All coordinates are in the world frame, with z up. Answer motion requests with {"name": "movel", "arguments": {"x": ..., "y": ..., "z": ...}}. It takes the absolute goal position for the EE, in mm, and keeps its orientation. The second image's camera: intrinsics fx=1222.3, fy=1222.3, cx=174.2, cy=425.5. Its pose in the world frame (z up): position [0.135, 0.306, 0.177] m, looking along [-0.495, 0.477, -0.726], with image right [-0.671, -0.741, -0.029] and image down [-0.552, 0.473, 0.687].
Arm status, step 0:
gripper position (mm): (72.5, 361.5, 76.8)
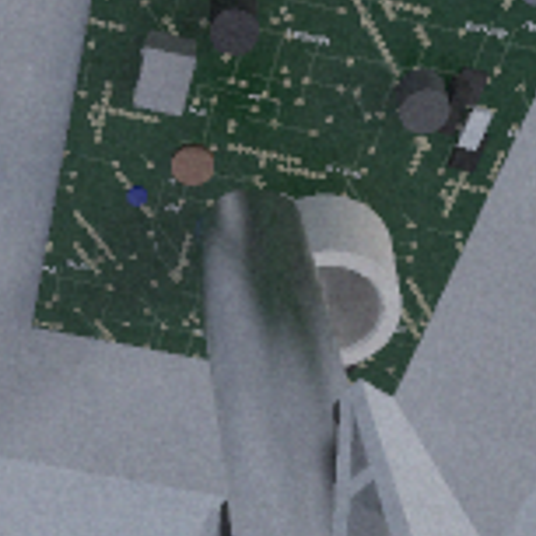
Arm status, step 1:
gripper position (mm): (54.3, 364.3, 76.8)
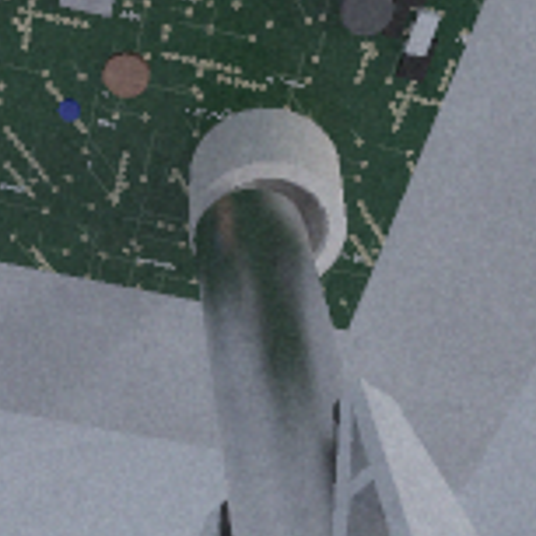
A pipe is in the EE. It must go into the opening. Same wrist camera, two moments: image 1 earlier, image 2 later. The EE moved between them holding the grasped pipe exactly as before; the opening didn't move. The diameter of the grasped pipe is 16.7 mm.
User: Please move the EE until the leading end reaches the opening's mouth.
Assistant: {"name": "movel", "arguments": {"x": 50.9, "y": 363.5, "z": 71.9}}

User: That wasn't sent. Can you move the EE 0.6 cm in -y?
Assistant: {"name": "movel", "arguments": {"x": 54.3, "y": 358.3, "z": 76.8}}

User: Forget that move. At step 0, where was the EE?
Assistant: (72.5, 361.5, 76.8)
